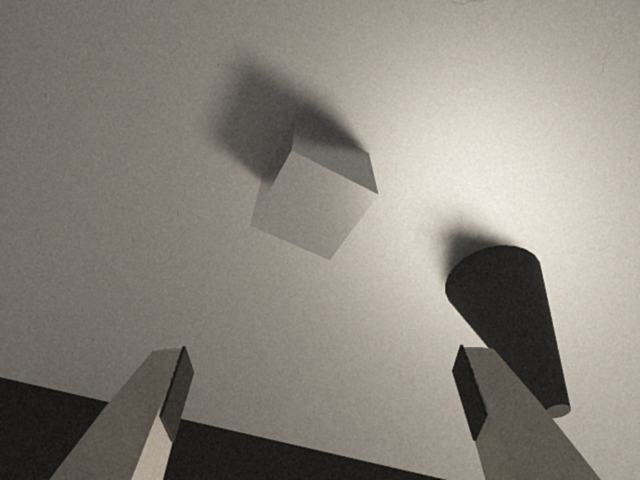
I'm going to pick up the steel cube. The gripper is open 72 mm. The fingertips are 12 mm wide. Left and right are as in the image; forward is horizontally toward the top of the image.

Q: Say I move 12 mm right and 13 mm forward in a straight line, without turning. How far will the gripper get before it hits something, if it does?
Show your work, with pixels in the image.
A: Path of the gripper's tip: [322, 358] to [369, 326]
Height above the table: 162 mm to 162 mm
Nothing is in the way.
Answer: All the way
